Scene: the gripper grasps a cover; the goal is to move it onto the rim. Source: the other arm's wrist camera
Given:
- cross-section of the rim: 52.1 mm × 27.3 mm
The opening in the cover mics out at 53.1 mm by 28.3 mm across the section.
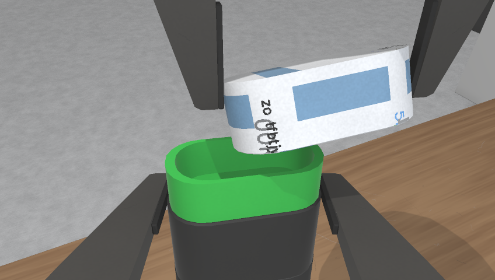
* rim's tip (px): (245, 155)
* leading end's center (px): (320, 128)
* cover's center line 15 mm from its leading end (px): (313, 81)
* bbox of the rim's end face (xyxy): [164, 132, 323, 183]
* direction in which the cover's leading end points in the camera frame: [0.19, 0.94, 0.27]
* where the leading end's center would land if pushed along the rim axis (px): (317, 152)
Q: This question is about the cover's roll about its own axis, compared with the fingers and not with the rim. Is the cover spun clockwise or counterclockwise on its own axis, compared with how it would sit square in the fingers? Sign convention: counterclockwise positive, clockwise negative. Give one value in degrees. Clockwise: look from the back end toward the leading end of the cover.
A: -1
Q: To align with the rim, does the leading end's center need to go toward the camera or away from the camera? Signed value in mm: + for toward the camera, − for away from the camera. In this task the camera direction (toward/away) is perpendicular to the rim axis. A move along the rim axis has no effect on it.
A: 4.7
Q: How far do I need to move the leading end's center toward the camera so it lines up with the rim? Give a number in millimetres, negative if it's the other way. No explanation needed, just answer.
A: 4.7
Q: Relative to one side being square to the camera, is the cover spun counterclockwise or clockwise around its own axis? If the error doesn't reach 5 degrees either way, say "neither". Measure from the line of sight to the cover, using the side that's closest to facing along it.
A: counterclockwise
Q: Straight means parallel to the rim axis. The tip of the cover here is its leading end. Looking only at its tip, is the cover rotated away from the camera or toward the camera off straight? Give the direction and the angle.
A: Toward the camera, 12°
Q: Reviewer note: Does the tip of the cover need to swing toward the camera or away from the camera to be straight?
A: The tip needs to swing 12° away from the camera.
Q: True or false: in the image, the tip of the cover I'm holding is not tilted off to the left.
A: True
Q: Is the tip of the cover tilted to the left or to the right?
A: The tip is tilted to the right.
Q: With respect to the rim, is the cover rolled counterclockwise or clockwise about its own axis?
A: clockwise
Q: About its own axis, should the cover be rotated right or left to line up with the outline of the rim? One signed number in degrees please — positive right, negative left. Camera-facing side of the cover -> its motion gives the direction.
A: 3
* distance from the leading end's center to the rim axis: 24.1 mm
